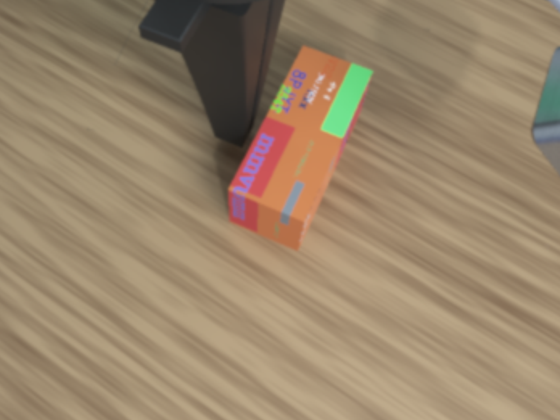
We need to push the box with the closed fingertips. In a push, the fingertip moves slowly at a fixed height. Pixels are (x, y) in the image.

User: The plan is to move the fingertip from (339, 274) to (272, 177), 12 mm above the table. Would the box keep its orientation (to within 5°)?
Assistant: No.
